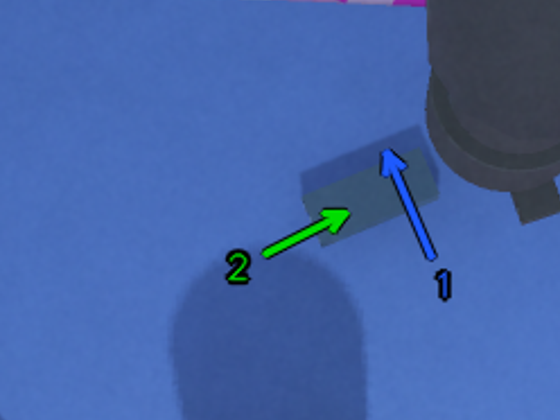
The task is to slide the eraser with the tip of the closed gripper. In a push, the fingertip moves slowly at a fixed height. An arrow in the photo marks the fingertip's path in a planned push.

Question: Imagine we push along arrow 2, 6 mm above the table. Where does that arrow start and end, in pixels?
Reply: From [266, 253] to [344, 213]

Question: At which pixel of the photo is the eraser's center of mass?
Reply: [370, 198]

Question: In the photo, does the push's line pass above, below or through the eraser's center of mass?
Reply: Through it

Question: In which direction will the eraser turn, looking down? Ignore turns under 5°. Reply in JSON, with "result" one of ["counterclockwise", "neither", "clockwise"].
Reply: {"result": "neither"}
